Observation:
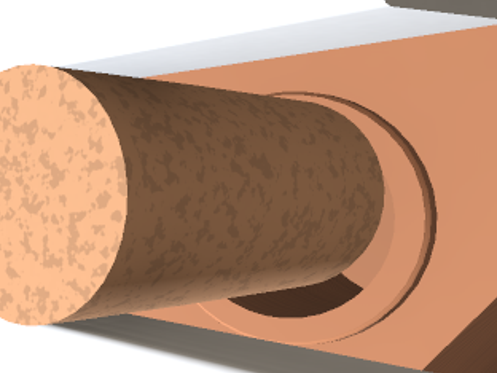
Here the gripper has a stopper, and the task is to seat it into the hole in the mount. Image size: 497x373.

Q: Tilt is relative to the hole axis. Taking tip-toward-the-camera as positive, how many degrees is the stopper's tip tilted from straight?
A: 9.6 degrees

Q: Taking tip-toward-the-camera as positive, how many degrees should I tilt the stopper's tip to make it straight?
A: -9.6 degrees

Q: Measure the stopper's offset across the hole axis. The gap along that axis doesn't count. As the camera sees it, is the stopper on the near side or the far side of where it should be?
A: the near side

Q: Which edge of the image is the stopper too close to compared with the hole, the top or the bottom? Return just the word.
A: top

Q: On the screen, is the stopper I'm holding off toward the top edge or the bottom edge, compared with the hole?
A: top
